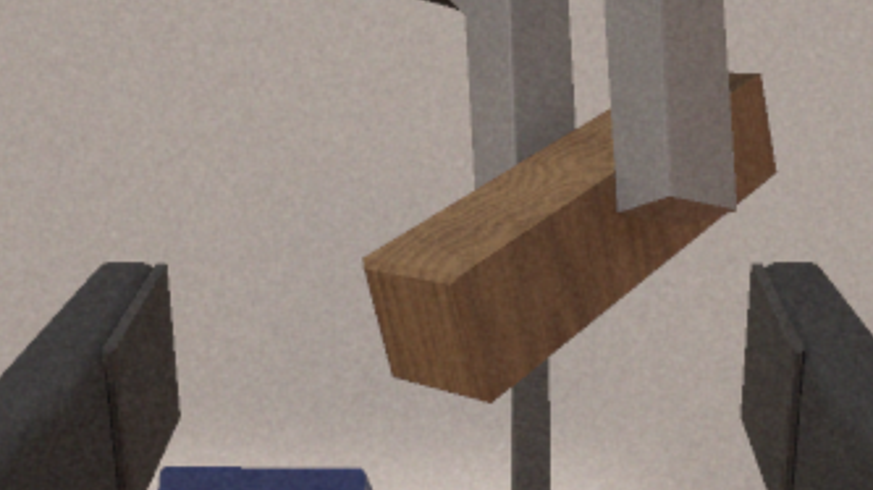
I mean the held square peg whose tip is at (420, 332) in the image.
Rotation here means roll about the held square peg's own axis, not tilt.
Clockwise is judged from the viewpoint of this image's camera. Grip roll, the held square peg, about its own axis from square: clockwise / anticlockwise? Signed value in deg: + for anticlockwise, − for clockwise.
-20
